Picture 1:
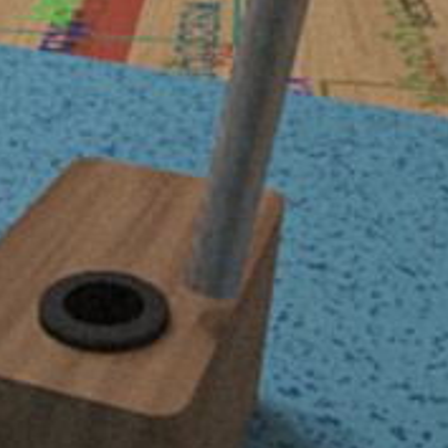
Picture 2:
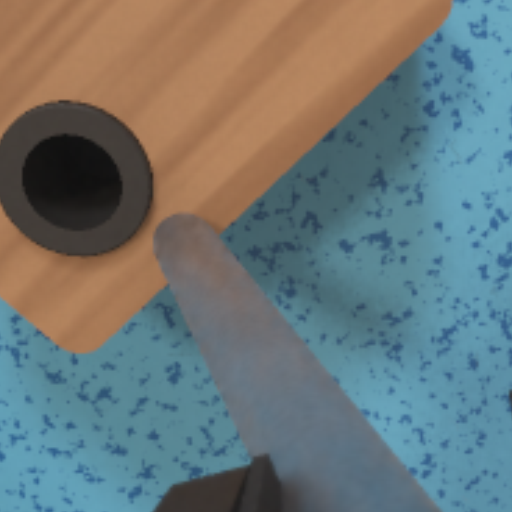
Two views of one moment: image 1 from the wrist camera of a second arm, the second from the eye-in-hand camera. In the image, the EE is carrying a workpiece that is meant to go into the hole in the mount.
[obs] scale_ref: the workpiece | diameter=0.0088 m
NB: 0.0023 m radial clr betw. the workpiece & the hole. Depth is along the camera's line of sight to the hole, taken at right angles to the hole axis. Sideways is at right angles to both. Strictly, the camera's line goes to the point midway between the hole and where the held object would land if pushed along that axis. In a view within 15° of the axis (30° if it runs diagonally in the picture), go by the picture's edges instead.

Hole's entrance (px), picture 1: (103, 303)
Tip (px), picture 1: (210, 288)
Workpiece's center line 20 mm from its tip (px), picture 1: (238, 167)
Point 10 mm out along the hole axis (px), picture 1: (105, 249)
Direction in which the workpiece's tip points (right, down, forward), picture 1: [-0.17, 0.92, 0.36]
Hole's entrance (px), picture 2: (72, 183)
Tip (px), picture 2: (184, 244)
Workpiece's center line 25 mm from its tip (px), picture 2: (210, 285)
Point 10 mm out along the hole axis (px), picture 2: (57, 202)
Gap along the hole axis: 3.4 mm
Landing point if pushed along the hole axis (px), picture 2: (186, 237)
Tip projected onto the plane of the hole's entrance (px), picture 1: (208, 306)
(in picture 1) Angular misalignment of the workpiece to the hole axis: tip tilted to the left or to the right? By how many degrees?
7° left
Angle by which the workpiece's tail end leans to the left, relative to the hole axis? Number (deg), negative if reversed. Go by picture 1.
-7
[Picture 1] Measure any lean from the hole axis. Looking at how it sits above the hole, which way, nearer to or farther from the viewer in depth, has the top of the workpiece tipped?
Away from the viewer
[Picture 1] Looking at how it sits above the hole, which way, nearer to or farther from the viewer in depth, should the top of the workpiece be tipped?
Toward the viewer
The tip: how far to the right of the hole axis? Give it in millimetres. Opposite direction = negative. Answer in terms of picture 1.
16.8
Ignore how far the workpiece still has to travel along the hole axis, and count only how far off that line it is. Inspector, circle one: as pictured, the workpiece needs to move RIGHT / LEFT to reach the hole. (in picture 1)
Left
